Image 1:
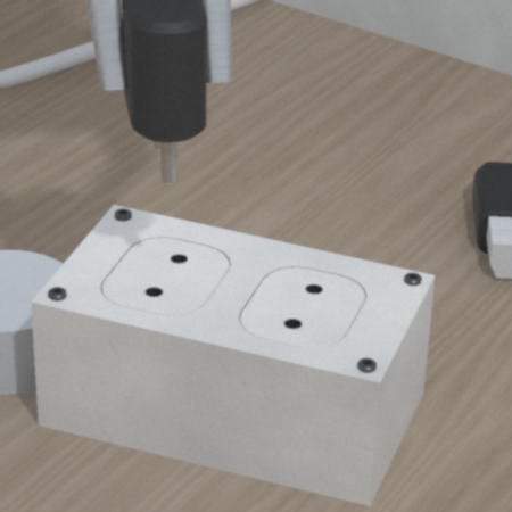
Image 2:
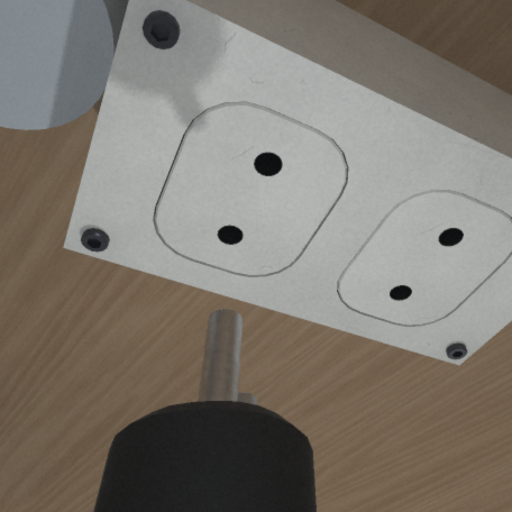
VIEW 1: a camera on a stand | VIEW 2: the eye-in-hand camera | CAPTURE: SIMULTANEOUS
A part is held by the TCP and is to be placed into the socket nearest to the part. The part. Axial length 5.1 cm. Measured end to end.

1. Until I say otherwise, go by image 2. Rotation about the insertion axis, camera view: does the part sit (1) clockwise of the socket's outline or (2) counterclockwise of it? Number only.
2
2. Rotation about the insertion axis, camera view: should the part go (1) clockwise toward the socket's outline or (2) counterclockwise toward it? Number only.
1
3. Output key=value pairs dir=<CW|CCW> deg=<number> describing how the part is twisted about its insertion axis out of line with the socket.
dir=CCW deg=29
